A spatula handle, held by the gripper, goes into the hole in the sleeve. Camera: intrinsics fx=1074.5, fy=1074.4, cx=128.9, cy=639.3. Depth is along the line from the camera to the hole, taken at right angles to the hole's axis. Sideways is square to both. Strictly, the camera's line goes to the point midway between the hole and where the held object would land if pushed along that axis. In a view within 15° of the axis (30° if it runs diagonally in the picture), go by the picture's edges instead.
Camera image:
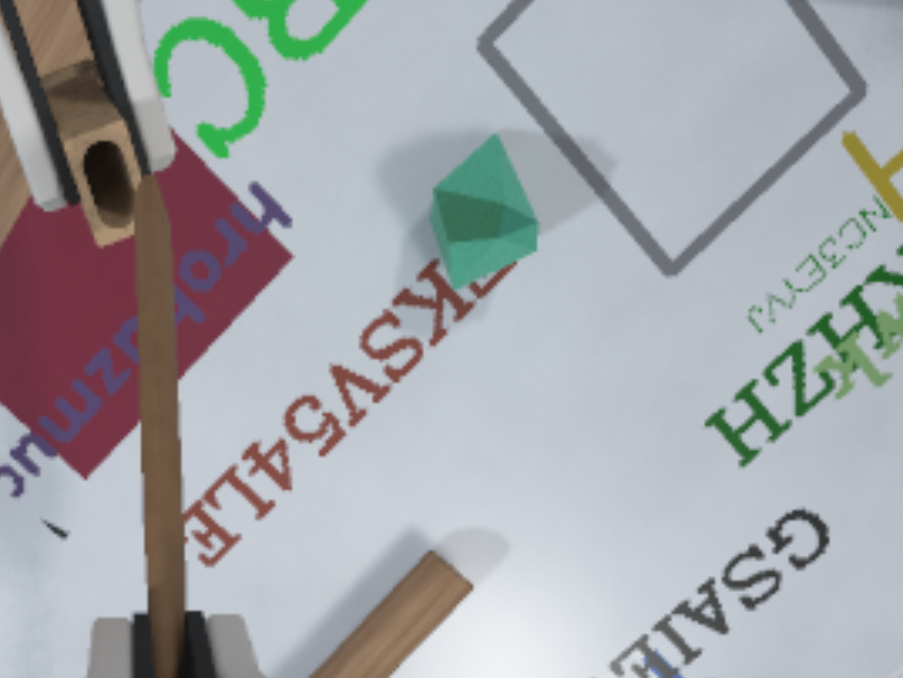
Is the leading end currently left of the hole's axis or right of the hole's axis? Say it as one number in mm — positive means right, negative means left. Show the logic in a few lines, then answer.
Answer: Leading end at (152, 190), hole at (110, 185)
Gap along the axis ≈ 9.4 mm
Pushed straight in, it lands at (141, 172)
Its miss has a component of 33.2 px right
Scale that way ≈ 6.82 px/mm
Offset = 33.2 / 6.82 = 4.9 mm
So: 4.9

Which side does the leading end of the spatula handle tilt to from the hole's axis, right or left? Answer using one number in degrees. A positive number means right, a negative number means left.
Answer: 20

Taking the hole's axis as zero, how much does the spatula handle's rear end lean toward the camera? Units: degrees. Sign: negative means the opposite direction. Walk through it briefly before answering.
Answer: Leading end at (152, 190)
50 mm back along its center line: (163, 498)
If it were straight, that would be at (231, 323)
The difference has a component of 146.1 px away from the camera
At about 7.6 px/mm, that's 146.1 / 7.6 = 19.2 mm
Its rear end leans asin(19.2 / 50) = 23° that way, so its leading end points toward the camera
So: -23

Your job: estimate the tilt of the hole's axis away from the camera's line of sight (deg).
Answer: 17°

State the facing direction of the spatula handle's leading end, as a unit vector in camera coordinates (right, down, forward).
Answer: [-0.02, -0.93, 0.37]
